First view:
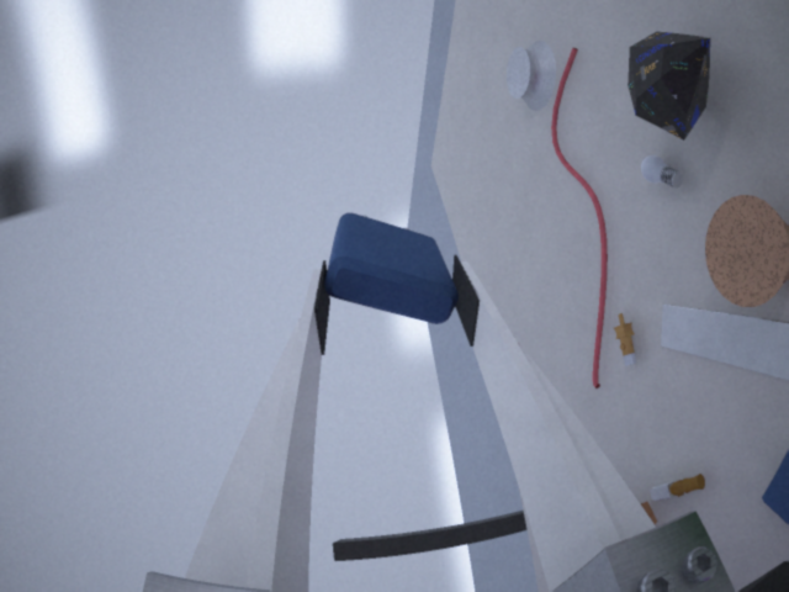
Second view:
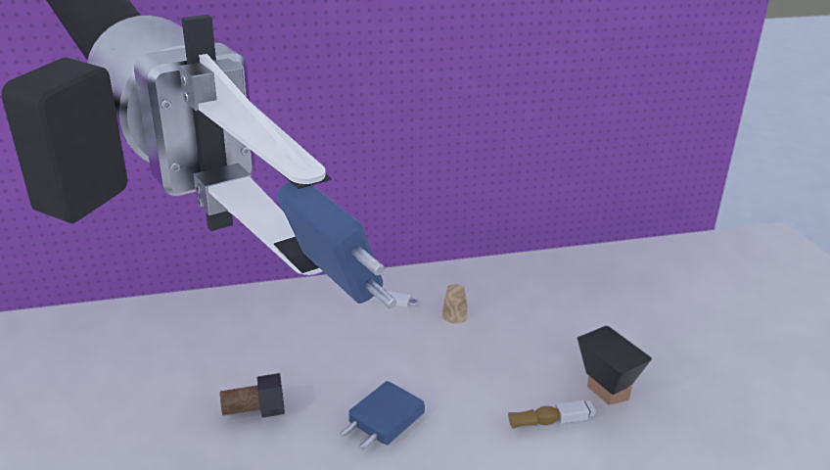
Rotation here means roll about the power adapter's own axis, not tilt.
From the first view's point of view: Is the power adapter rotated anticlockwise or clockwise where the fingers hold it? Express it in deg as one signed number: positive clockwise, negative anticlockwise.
20
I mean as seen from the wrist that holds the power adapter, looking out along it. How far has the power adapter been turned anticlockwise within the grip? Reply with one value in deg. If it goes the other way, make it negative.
-20
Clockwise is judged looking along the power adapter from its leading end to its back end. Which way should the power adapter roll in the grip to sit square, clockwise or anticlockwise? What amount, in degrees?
Clockwise, 20°
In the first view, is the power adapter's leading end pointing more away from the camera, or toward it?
Away
